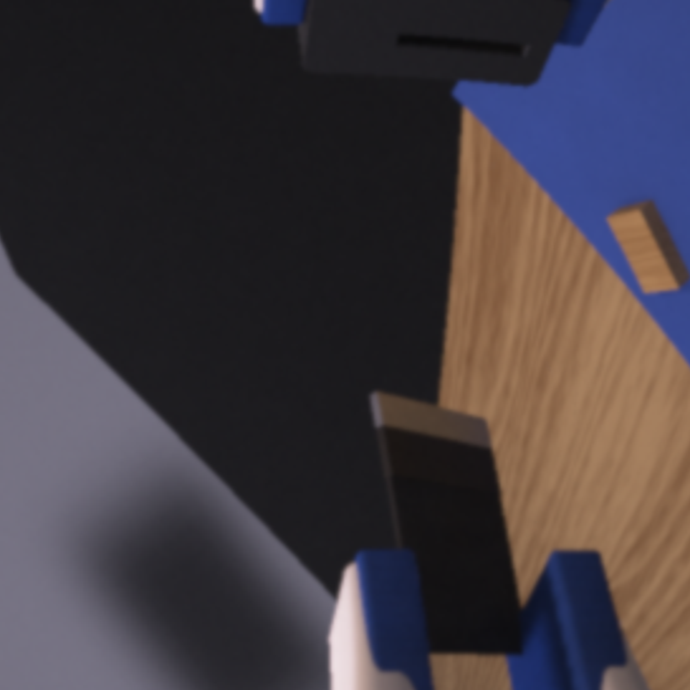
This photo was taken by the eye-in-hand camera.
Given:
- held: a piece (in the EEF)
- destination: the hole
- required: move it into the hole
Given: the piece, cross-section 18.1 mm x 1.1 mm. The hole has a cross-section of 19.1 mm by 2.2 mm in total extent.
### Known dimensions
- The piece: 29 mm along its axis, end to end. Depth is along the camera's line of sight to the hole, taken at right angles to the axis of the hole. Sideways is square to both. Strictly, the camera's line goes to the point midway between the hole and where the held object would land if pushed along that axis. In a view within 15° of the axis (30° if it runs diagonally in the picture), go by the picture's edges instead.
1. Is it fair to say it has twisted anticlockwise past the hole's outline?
No
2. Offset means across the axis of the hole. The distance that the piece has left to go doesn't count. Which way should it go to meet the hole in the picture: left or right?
Right
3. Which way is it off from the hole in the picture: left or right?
Left
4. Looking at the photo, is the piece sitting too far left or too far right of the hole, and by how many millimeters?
Too far left, 12 mm
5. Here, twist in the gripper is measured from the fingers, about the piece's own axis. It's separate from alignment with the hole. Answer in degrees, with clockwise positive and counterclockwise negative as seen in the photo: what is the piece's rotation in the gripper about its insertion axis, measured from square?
+30°
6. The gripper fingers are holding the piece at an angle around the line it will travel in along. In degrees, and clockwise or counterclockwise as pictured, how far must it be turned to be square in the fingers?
30 degrees, counterclockwise
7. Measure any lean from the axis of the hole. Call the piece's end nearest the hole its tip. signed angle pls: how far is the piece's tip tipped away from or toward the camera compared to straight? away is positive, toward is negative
+2°
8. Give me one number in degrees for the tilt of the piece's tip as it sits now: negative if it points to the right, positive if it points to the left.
+5°
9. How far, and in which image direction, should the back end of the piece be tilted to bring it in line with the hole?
5° to the left
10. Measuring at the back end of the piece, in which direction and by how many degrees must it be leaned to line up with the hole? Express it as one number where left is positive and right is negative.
+5°
